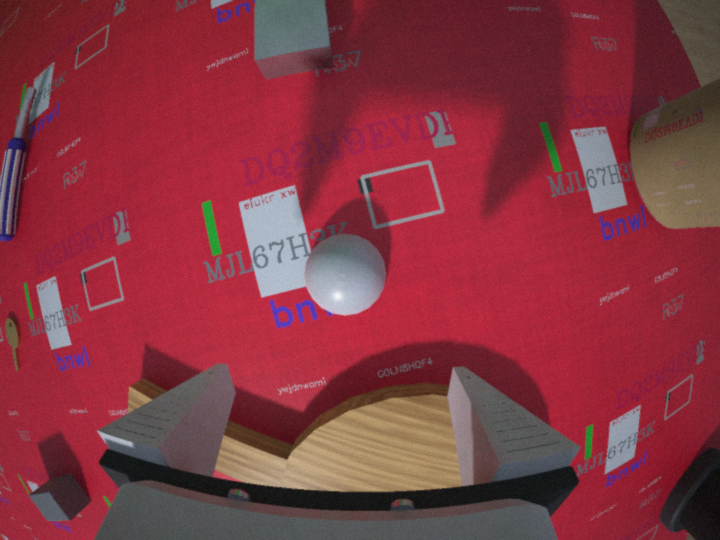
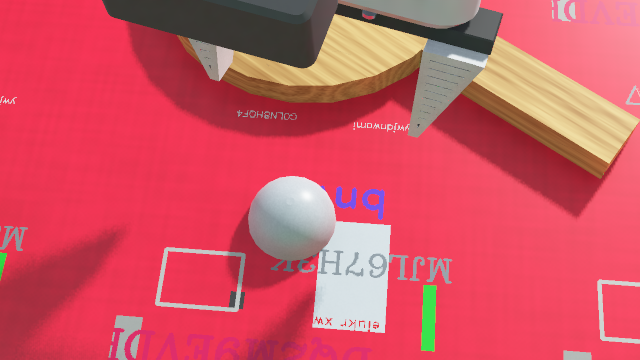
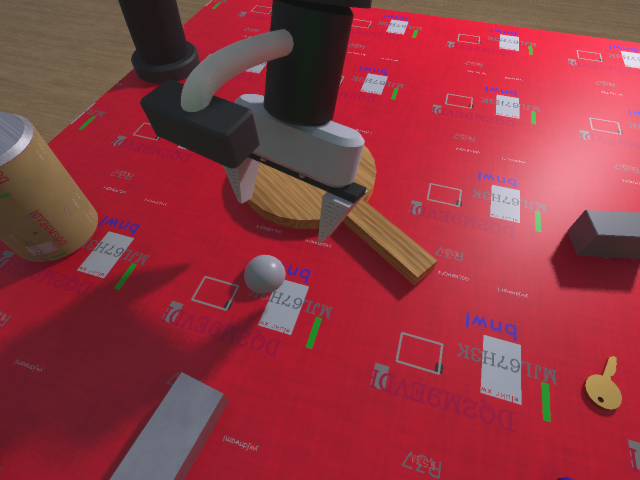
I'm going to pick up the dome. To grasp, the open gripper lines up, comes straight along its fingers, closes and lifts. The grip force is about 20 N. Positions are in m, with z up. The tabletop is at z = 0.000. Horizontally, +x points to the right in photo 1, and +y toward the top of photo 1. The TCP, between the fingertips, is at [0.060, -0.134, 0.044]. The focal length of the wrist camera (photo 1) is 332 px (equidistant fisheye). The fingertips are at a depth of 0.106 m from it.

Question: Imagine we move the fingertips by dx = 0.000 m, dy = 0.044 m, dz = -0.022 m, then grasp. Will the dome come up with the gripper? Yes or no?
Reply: No

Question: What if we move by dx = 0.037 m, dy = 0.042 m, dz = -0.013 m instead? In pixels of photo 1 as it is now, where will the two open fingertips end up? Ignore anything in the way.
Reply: [335, 257] and [535, 257]

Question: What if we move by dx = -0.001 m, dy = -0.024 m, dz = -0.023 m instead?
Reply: [254, 410] and [430, 414]

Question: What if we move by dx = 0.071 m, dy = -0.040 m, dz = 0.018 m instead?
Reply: [433, 507] and [612, 469]

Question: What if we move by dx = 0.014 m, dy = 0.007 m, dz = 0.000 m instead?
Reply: [268, 362] and [491, 360]
